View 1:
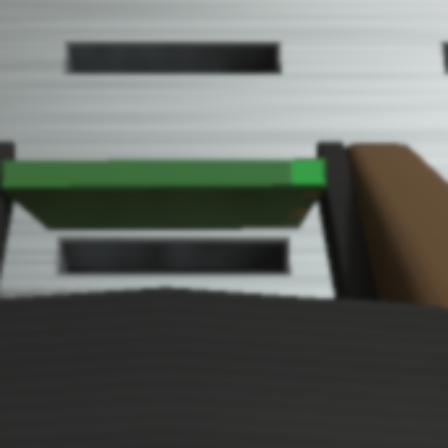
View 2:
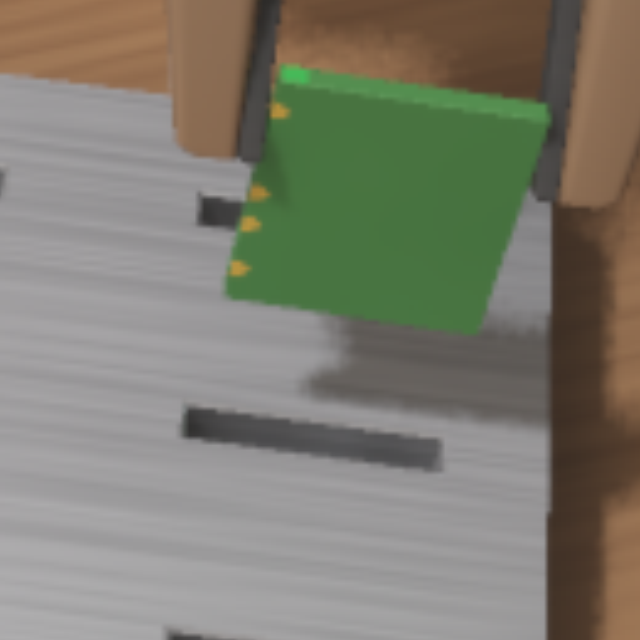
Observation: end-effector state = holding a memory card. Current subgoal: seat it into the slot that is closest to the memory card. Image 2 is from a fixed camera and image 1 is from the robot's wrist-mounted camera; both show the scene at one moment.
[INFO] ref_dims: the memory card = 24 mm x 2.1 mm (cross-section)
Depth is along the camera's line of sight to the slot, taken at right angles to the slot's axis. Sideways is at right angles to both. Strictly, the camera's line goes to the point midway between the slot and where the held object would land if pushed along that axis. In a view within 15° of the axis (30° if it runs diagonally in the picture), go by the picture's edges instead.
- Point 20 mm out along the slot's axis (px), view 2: (343, 342)
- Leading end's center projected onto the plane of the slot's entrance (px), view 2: (316, 417)
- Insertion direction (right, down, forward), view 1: [0.00, 0.49, 0.87]
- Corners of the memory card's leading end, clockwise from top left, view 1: (49, 208), (298, 207), (298, 229), (48, 231)
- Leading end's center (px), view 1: (173, 219)

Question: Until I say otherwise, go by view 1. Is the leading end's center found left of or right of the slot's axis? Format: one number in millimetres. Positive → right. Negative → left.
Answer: -0.1

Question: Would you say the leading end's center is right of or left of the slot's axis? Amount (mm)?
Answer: Left, 0.1 mm
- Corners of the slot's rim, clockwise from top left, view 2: (186, 403), (443, 438), (442, 469), (184, 435)

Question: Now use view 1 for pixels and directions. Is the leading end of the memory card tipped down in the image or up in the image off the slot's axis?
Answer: Up

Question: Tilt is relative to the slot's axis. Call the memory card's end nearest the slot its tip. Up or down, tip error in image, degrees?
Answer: Up 9°
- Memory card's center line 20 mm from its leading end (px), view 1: (167, 193)
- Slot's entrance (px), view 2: (314, 436)
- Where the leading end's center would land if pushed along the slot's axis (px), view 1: (172, 274)
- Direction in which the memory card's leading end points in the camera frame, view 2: [-0.08, 0.73, 0.68]

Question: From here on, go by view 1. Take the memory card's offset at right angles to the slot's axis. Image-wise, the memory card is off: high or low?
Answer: Low

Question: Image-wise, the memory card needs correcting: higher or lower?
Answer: Higher
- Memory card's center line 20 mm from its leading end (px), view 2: (389, 176)
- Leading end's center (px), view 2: (349, 309)
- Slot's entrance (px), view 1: (173, 256)
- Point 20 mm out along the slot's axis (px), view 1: (174, 206)
